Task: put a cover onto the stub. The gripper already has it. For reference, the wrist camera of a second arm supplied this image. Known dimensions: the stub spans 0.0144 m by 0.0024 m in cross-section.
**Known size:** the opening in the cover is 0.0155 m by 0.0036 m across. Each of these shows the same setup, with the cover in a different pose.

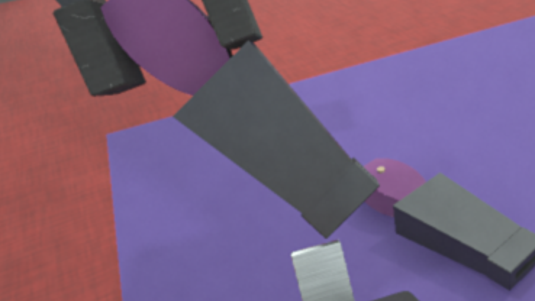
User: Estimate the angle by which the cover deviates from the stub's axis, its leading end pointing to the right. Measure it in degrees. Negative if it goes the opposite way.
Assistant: 32
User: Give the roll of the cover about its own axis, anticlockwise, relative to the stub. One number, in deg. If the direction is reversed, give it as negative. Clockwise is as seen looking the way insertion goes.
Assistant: -9
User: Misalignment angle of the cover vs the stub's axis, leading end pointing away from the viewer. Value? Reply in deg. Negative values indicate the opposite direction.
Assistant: 3
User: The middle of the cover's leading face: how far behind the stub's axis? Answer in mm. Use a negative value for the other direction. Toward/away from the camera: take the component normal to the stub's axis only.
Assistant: 1.0
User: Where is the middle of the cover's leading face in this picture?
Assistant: (352, 209)
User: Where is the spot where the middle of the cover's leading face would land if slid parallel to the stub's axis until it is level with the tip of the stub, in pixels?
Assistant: (358, 233)
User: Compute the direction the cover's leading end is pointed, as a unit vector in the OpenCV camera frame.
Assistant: [0.70, 0.70, 0.16]

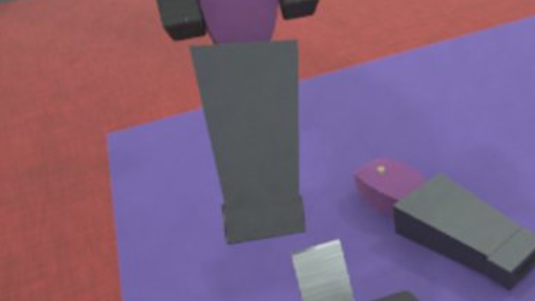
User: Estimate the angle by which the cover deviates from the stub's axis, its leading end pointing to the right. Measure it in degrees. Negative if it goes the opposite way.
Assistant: -7
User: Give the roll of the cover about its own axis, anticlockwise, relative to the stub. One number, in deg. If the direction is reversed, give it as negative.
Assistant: 4
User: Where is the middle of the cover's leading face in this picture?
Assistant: (265, 235)
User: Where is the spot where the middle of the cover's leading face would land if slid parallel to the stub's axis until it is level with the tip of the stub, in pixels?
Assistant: (271, 258)
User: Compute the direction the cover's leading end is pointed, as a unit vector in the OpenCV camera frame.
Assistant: [0.11, 0.99, 0.04]

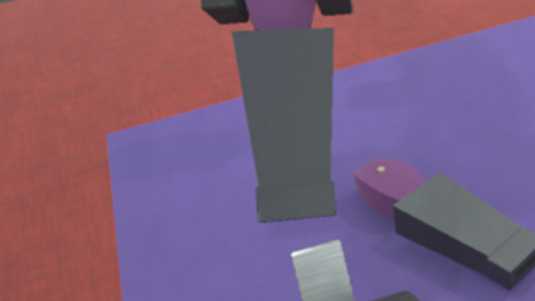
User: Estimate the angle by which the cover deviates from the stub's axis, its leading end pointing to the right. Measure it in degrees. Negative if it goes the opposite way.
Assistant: -9
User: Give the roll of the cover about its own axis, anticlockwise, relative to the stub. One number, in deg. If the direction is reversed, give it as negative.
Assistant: -2
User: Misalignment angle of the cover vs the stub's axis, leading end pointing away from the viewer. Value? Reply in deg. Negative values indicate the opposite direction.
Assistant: -4
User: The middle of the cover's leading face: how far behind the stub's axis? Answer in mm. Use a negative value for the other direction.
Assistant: 1.4
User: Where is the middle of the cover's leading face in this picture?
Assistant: (297, 218)
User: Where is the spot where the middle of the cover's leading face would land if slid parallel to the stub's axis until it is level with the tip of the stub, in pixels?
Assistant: (304, 247)
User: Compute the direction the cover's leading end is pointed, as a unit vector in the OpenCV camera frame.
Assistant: [0.08, 1.00, -0.05]

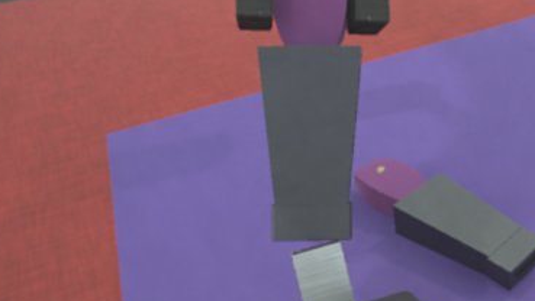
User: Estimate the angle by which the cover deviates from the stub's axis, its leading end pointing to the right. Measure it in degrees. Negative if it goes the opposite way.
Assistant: -13
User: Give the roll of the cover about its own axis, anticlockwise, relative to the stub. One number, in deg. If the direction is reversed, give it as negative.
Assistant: -12
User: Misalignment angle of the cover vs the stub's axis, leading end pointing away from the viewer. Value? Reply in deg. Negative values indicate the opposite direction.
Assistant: -3
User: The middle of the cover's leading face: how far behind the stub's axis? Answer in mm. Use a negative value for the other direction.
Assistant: -2.4
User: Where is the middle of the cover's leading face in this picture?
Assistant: (313, 238)
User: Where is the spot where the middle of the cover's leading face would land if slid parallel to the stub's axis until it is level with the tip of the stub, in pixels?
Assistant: (315, 247)
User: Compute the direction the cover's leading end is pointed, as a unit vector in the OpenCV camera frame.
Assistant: [0.01, 1.00, -0.03]

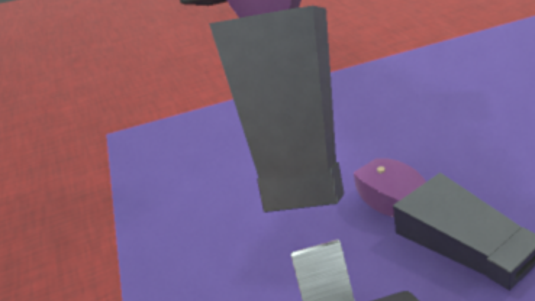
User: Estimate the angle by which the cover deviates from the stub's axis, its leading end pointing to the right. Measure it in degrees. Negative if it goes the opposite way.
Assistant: -3
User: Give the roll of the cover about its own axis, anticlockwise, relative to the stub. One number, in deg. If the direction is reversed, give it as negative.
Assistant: -22
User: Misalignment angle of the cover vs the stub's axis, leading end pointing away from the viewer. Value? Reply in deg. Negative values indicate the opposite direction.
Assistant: 7
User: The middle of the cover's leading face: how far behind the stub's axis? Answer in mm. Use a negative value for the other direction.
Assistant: 0.0
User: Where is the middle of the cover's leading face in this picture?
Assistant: (304, 203)
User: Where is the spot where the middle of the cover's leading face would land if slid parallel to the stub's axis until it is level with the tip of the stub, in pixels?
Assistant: (315, 246)
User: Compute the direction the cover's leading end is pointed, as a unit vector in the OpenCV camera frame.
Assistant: [0.15, 0.97, 0.16]

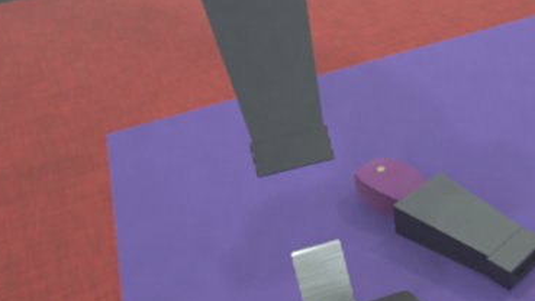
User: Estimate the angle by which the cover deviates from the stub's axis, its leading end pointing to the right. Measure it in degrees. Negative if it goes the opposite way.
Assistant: 0
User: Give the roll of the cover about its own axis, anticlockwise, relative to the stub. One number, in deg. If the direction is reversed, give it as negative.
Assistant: 0
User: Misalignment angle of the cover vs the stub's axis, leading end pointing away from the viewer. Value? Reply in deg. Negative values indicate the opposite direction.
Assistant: 0
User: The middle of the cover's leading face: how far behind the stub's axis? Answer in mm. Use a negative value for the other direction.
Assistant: 0.0
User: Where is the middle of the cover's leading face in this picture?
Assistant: (295, 167)
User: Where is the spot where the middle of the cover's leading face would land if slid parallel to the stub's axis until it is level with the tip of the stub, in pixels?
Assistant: (315, 246)
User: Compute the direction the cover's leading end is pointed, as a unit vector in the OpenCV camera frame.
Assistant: [0.23, 0.97, 0.06]
